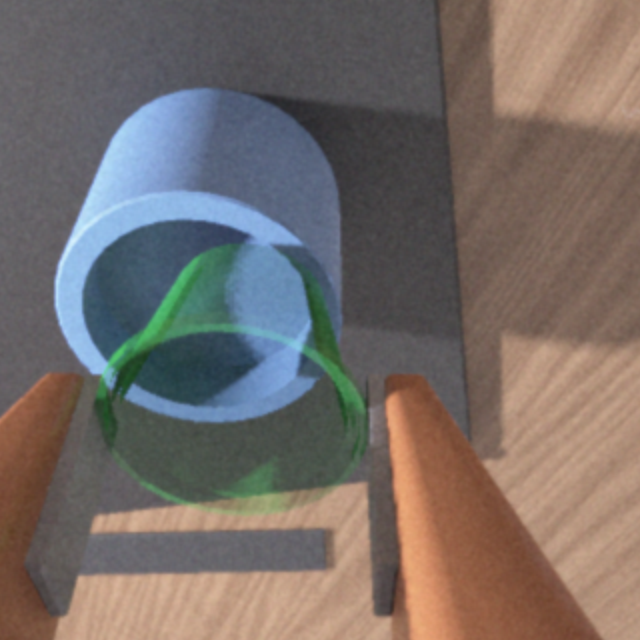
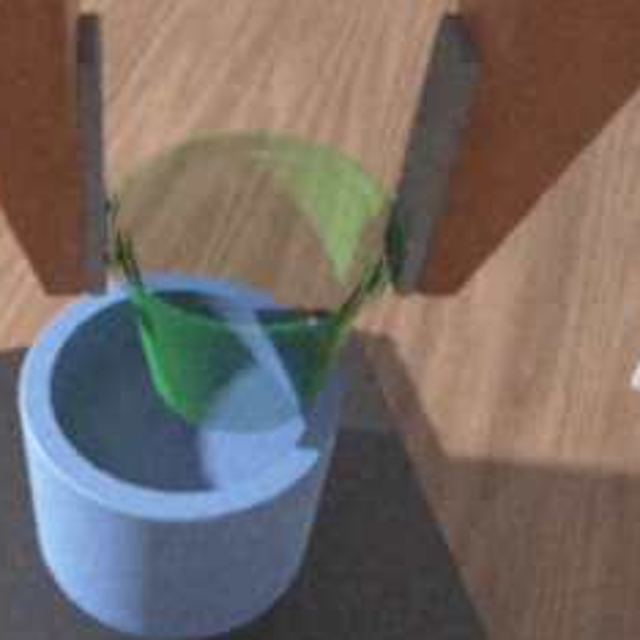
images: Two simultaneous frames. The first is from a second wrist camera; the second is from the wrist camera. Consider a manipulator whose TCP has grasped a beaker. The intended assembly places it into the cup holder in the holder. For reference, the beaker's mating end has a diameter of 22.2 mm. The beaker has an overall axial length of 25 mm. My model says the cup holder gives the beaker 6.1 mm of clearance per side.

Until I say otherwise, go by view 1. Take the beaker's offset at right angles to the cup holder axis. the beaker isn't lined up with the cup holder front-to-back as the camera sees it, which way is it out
forward, toward the camera
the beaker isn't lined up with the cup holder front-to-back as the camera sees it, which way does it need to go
back, away from the camera
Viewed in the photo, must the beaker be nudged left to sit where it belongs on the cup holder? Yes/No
Yes
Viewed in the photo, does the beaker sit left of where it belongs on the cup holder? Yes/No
No
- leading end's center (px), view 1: (250,310)
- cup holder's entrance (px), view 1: (200,324)
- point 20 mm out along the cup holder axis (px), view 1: (183,419)
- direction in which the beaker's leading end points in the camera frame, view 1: [0.02, -0.74, 0.68]
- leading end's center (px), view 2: (237,366)
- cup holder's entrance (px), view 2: (180,384)
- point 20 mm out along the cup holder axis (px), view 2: (186,272)
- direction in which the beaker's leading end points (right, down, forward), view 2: [0.02, 0.58, 0.82]
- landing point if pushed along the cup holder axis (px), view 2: (236,368)
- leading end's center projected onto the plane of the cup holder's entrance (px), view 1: (250,309)
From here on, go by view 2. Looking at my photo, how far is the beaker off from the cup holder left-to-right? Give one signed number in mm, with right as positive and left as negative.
+7 mm
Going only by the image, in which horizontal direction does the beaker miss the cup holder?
Rightward
